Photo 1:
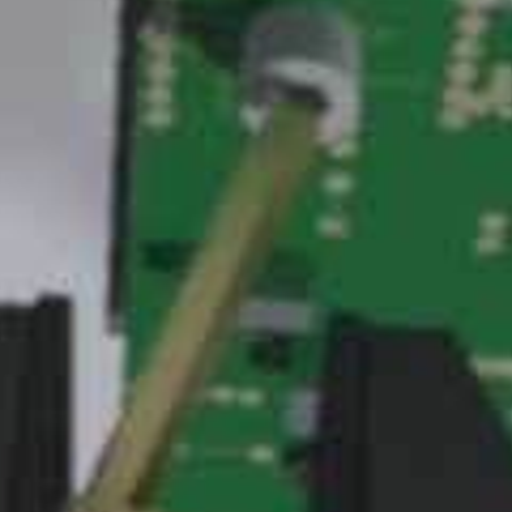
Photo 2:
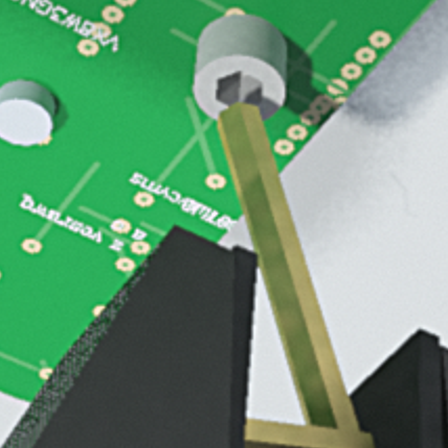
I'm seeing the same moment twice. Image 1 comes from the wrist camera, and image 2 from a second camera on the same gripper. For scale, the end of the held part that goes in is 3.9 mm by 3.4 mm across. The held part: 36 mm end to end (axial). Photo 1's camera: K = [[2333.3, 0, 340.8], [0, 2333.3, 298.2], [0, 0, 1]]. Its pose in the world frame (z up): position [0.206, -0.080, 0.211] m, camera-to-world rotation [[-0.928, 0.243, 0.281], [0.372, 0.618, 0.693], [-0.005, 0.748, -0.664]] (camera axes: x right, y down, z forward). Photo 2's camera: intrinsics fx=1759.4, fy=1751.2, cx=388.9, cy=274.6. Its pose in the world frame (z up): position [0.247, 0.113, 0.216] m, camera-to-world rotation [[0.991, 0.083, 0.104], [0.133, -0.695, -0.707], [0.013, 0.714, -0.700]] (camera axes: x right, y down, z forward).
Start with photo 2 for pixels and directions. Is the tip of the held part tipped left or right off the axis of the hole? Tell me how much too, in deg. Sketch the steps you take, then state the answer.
Tip at (237, 115)
30 mm back along its center line: (325, 407)
If it were straight, that would be at (217, 383)
The difference has a component of 111.0 px right
At about 13.6 px/mm, that's 111.0 / 13.6 = 8.2 mm
Its rear end leans asin(8.2 / 30) = 16° that way, so its tip points left
Answer: Left, 16°
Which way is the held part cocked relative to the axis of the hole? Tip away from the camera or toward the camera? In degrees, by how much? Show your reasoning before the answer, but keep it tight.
If it were straight, the held part would be seen about 41° from end-on
It's seen about 49° from end-on
Its rear end leans 49 - 41 = 8° away from the camera, so its tip points toward the camera
Answer: Toward, 8°
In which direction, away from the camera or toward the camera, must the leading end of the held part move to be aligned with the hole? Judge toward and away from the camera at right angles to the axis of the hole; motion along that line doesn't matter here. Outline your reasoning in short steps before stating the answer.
Photo 2: tip at (237, 115), hole at (239, 91)
Photo 1: tip at (294, 121), hole at (299, 103)
Let g be the gap along the axis, d the offset away from photo 2's camera, and s the offset to the right in photo 2
s ≈ 0.0 mm
In photo 2 it looks 2.0 mm out along the axis: 0.64 g + 0.77 d = 2.0
In photo 1 it looks 1.1 mm out along the axis: 0.69 g - 0.66 d + 0.3 s = 1.1
Solving: g = 2.3 mm, d = 0.7 mm
Answer: Toward
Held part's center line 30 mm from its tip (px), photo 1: (128, 474)
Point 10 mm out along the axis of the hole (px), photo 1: (296, 214)
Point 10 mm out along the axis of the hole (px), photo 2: (233, 169)
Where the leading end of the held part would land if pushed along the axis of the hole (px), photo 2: (238, 97)
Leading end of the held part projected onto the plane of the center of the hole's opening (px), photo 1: (295, 96)
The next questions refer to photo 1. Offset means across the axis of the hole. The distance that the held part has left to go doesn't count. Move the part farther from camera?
Yes
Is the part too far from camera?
No
